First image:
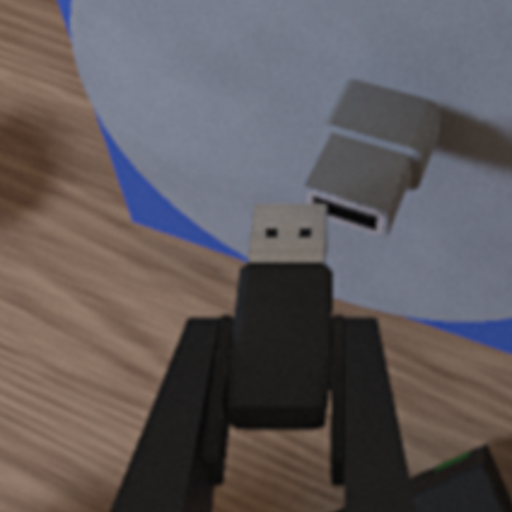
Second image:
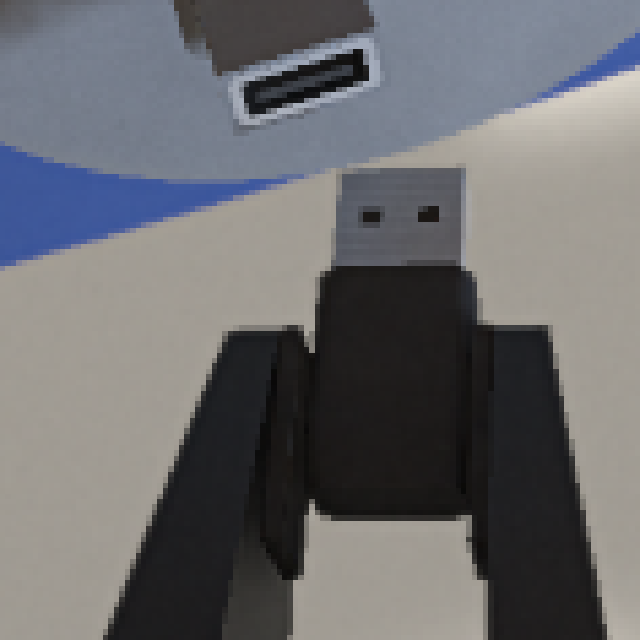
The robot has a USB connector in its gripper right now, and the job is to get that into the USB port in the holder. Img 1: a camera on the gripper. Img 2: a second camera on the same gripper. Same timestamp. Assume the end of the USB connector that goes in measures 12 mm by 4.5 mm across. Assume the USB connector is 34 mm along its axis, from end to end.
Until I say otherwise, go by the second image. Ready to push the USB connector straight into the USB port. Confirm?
No. Tilt the USB connector's rear end 21.1 degrees right, pivoting on its tip. Shift the USB connector 0.52 cm left and 0.92 cm toward the camera. Then guide it straight in.
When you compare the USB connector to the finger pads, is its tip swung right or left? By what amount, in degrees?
0.0 degrees
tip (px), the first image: (290, 211)
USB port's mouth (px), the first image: (344, 212)
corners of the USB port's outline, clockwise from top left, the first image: (312, 194), (377, 215), (377, 231), (313, 210)
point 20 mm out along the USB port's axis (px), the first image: (299, 311)
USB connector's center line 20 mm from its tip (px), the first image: (283, 323)
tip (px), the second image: (404, 180)
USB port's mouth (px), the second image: (306, 82)
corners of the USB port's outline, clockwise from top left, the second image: (239, 84), (363, 46), (370, 80), (249, 117)
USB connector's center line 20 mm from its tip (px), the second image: (395, 362)
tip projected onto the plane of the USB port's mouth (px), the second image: (379, 121)
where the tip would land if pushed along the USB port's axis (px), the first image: (310, 173)
